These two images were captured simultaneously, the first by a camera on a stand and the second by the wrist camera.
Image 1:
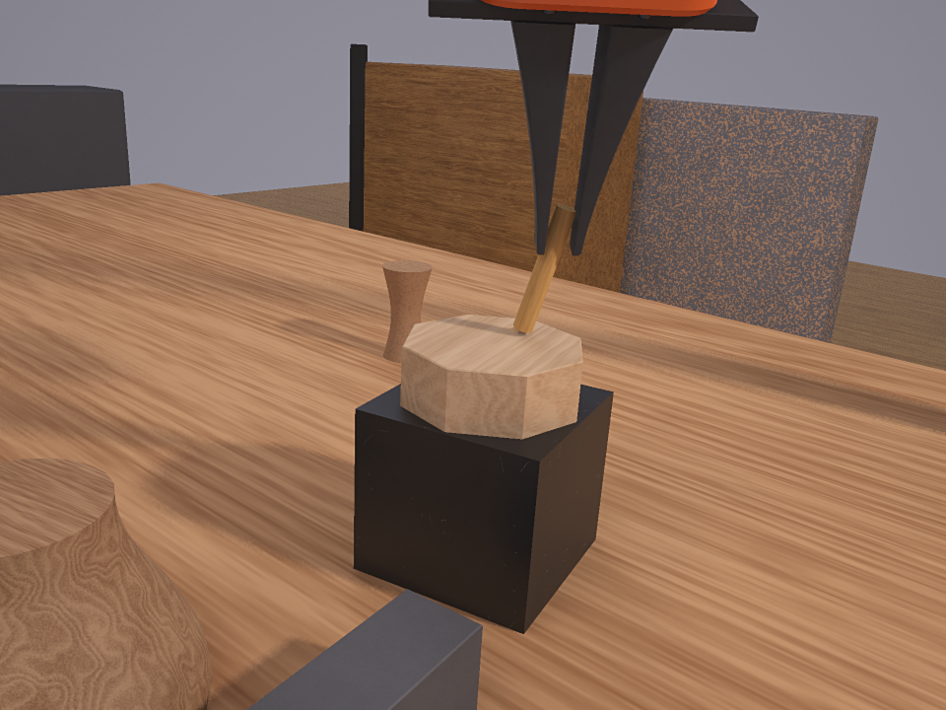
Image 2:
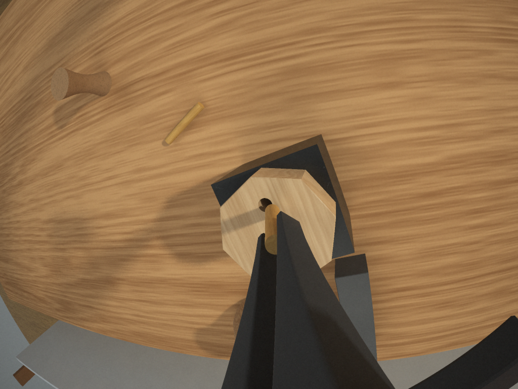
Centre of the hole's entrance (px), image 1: (518, 330)
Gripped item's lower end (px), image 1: (522, 328)
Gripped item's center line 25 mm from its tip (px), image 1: (540, 279)
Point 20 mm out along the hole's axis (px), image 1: (521, 289)
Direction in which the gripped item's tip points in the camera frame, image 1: [-0.29, 0.86, 0.42]
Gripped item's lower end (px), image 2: (272, 211)
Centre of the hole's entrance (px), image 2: (265, 205)
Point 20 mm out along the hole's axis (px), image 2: (257, 216)
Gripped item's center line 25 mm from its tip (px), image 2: (273, 222)
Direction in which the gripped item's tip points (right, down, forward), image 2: [0.02, -0.18, 0.98]
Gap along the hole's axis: 3.1 mm
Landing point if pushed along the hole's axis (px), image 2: (273, 209)
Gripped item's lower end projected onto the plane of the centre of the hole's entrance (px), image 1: (522, 334)
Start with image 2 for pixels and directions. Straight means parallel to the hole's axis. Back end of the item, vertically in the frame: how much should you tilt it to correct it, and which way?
7°, down
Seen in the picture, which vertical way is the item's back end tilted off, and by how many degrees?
Up, 7°
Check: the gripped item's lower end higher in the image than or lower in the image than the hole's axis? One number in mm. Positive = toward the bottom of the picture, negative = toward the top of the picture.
2.6
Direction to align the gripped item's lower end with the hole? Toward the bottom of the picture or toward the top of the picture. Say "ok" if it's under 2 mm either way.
Up
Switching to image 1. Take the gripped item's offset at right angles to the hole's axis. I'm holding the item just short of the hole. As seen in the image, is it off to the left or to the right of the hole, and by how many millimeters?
To the right, 1.8 mm
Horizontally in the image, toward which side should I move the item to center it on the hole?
The left.
